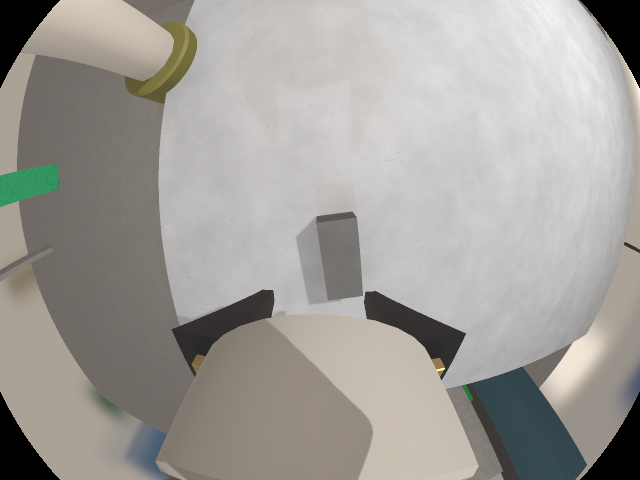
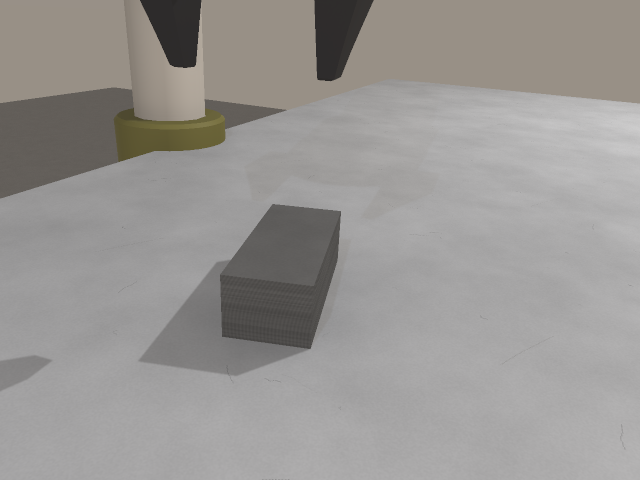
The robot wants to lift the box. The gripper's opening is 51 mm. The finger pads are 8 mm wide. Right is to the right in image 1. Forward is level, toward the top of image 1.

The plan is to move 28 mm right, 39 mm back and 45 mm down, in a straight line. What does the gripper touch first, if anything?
Nothing

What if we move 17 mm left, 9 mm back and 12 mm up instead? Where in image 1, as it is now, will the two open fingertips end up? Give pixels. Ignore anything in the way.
(242, 319) and (335, 324)

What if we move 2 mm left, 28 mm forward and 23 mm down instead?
(274, 236) and (358, 237)

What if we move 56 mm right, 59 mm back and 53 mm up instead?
(374, 428) and (453, 411)

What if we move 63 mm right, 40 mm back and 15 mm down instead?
(372, 330) and (434, 324)
